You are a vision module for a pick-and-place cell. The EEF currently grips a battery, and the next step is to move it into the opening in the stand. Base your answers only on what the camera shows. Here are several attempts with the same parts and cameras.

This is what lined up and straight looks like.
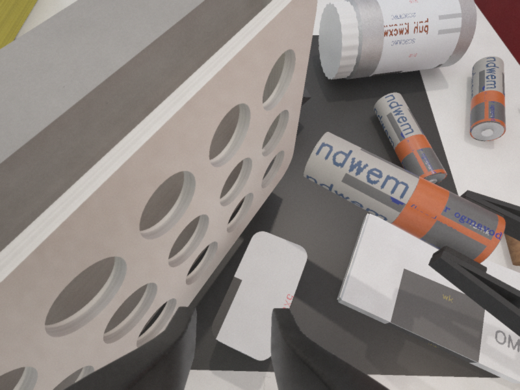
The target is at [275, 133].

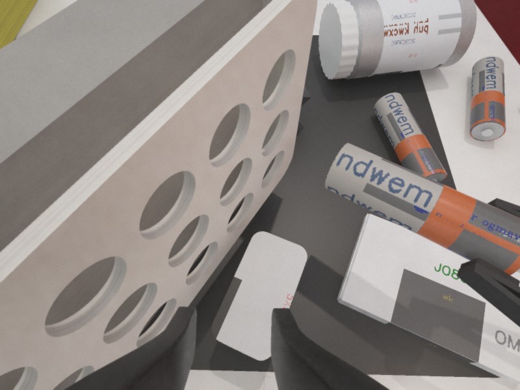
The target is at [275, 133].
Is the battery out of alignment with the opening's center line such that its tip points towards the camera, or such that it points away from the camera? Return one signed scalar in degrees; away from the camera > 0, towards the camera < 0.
5

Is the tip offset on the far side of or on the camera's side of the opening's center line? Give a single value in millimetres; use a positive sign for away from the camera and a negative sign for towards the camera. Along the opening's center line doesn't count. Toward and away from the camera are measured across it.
4

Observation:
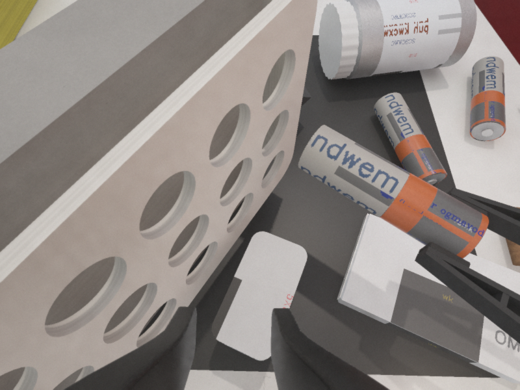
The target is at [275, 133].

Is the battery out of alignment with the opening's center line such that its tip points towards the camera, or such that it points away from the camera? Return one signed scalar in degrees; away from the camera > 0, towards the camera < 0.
0

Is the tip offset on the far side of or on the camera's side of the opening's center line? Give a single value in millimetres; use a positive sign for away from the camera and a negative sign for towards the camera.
3

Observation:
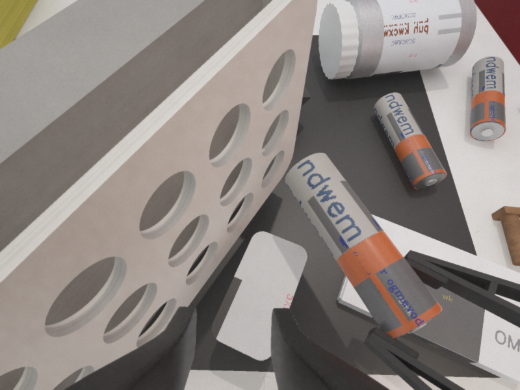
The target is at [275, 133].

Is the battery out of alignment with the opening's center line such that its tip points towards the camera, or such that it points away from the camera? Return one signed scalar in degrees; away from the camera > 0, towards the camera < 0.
17

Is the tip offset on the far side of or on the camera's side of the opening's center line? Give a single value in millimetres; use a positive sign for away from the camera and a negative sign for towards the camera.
2

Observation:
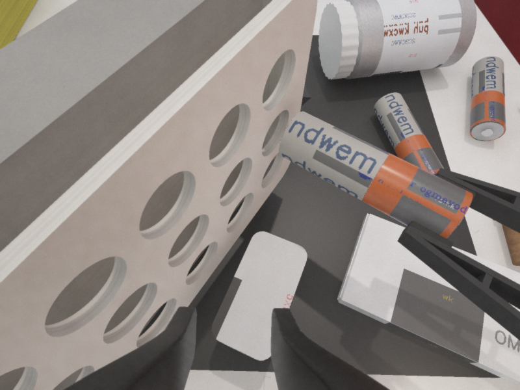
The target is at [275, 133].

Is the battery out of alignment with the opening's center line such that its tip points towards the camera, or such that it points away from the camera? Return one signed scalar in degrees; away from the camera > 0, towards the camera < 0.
4

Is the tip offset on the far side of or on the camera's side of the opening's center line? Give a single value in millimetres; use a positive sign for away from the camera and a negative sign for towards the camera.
1

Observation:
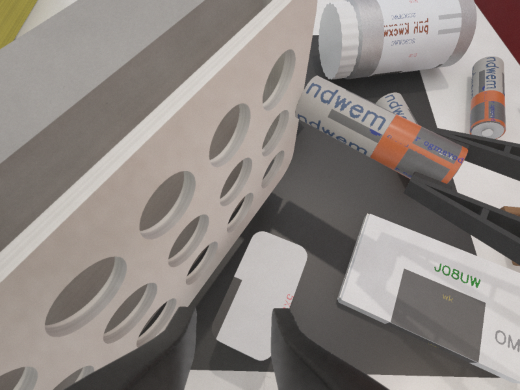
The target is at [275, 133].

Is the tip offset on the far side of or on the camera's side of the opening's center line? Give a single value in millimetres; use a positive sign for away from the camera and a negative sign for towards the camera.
17

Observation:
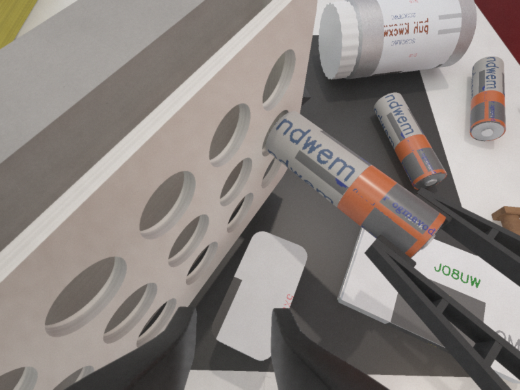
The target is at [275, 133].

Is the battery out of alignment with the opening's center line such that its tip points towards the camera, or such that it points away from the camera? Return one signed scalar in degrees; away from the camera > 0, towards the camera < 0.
8

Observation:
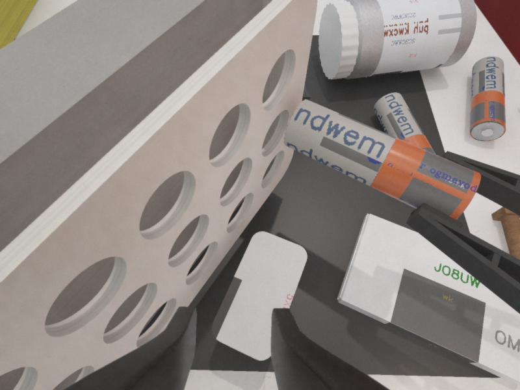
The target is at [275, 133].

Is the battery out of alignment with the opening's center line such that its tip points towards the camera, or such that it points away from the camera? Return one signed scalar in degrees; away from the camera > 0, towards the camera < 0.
1
